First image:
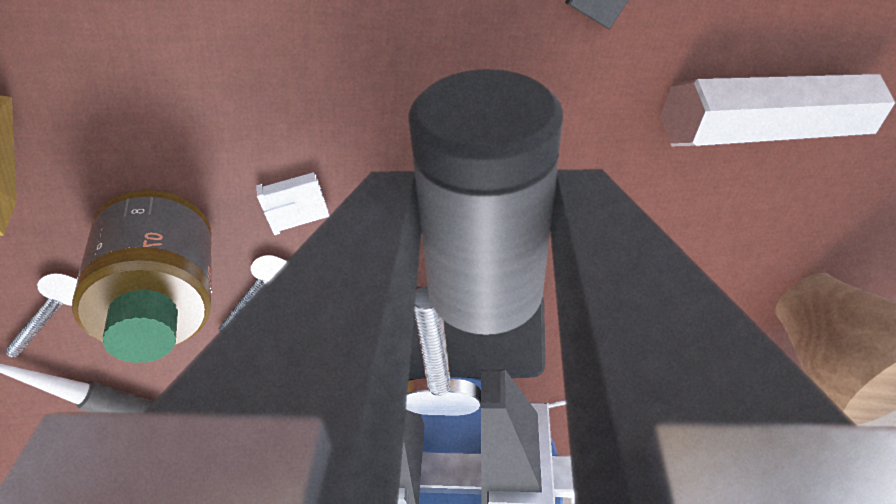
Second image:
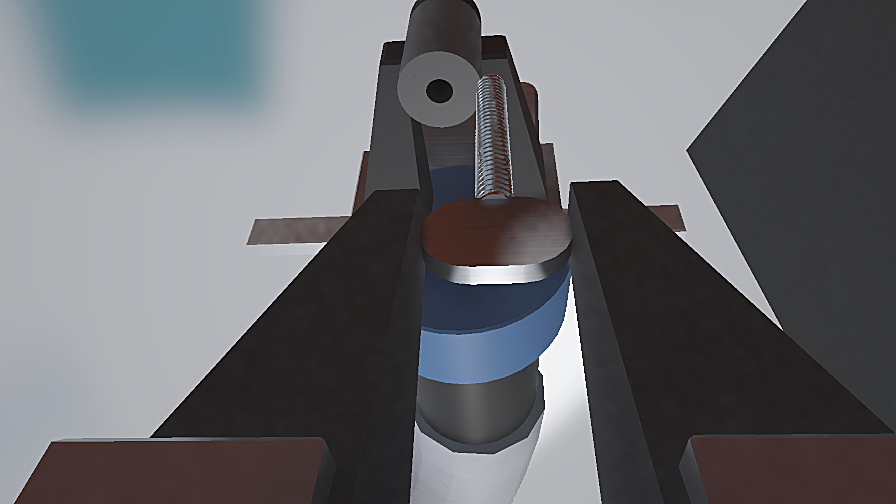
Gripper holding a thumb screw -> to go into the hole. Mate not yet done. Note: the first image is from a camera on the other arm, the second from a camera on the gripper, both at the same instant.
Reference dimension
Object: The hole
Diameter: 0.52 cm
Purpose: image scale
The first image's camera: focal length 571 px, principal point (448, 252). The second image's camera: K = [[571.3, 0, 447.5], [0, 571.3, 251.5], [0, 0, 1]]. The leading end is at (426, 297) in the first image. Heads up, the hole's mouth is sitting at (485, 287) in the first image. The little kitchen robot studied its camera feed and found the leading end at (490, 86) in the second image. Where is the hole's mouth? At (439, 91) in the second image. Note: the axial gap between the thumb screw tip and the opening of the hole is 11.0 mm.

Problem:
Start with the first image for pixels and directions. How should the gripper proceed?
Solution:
Tilt the thumb screw's rear end 4.3° toward the camera, pivoting on its leading end. Shift the thumb screw 0.0092 m right and 0.0077 m toward the camera. Then guide it straight in.
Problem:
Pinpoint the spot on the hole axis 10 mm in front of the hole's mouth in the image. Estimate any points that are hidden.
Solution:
(485, 327)
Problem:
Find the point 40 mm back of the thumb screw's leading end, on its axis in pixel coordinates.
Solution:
(441, 399)
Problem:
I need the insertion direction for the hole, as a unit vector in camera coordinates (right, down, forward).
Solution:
[-0.05, -0.68, -0.73]
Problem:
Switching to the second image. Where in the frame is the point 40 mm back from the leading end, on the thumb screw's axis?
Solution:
(495, 242)
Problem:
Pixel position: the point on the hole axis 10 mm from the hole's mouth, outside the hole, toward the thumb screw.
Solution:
(437, 120)
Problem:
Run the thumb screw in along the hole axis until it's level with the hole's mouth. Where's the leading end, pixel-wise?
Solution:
(489, 55)
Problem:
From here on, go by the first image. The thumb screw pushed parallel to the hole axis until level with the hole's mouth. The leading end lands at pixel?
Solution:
(420, 252)
